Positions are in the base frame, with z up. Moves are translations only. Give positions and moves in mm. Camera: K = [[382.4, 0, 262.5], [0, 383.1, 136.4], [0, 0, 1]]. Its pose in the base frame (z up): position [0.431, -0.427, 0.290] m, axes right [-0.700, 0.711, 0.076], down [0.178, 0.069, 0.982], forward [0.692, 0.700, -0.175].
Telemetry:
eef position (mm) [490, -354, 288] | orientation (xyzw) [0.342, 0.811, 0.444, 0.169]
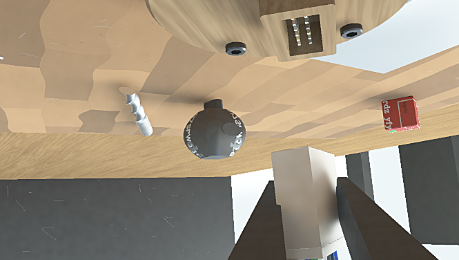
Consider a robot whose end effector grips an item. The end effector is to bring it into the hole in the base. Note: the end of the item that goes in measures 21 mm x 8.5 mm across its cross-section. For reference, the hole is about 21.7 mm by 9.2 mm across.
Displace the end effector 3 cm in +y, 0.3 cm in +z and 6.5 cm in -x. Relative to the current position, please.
[-65, 30, 3]
